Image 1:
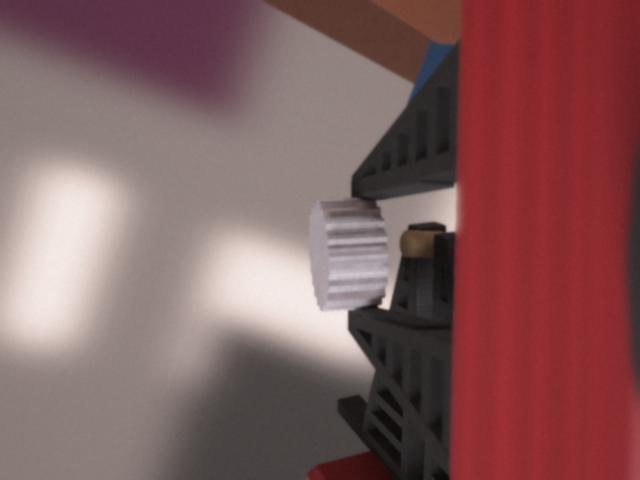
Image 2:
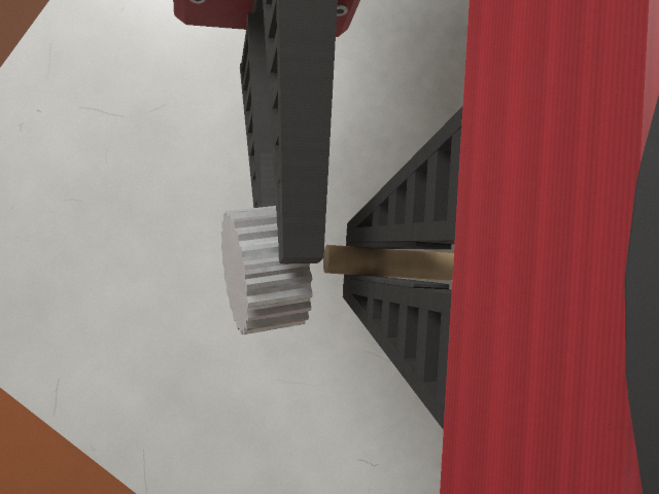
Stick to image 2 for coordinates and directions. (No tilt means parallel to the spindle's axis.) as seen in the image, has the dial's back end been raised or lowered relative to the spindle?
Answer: it's been lowered.

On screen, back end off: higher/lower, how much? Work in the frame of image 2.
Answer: Lower, 11°

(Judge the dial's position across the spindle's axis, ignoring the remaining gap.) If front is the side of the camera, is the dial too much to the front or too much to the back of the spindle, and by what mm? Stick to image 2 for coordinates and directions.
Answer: Too much to the front, 3 mm.

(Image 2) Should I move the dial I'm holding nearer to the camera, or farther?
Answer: I should move it farther.

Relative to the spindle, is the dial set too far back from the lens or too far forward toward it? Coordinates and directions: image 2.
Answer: Too far forward toward the lens, 3 mm.

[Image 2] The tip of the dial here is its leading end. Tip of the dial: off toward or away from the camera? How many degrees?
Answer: Away, 7°

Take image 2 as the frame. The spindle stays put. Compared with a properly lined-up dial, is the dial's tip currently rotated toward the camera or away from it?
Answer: The tip is rotated 7° away from the camera.

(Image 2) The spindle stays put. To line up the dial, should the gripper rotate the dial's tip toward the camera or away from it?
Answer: Rotate the tip 7° toward the camera.

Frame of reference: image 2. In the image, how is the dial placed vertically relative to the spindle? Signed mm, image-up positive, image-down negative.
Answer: -2 mm
